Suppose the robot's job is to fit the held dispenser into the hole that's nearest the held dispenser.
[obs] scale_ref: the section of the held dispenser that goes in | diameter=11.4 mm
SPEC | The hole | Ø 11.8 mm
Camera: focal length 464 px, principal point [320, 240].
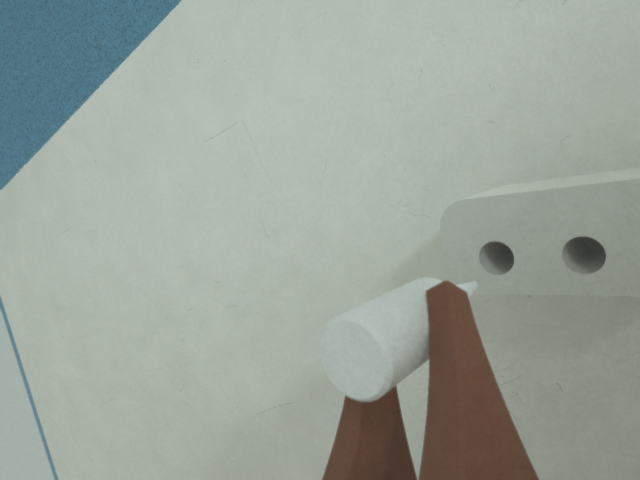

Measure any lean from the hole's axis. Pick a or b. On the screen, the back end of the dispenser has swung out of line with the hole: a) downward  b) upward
b

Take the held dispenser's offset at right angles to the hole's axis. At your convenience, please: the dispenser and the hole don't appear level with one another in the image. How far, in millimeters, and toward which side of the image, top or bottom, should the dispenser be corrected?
Toward the top, 8 mm

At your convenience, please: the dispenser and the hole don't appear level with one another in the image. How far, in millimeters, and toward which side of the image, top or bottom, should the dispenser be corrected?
Toward the top, 8 mm

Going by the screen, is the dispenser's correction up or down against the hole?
The correction is up on the screen.

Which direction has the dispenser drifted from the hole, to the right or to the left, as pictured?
It has drifted to the left.

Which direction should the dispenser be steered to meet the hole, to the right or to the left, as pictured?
It should be steered to the right.

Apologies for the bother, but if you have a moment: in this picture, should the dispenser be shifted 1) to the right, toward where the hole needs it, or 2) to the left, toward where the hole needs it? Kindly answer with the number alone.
1
